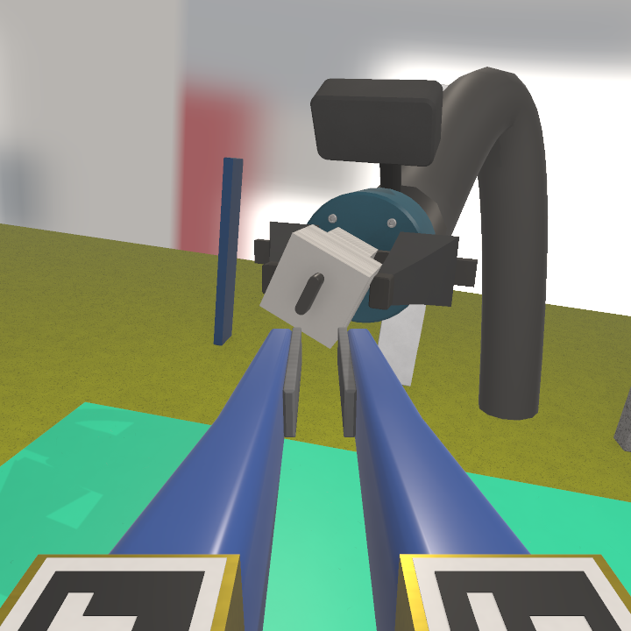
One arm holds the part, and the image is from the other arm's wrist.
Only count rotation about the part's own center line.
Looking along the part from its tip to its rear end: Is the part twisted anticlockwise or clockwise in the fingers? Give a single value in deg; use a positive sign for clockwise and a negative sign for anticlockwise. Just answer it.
24.8

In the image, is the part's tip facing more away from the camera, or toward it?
Toward
